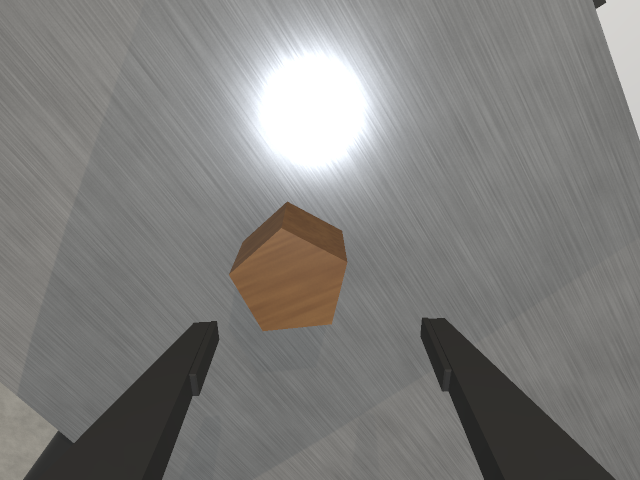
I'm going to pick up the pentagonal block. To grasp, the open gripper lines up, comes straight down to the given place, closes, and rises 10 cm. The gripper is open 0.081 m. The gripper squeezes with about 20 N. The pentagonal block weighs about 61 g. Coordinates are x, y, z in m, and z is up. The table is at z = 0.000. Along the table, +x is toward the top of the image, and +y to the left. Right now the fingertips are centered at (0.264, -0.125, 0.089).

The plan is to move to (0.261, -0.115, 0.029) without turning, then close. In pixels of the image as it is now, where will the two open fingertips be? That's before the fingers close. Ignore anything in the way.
(224, 269) and (375, 266)

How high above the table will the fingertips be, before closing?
0.029 m

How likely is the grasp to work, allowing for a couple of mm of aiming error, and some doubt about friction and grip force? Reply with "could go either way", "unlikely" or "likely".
likely
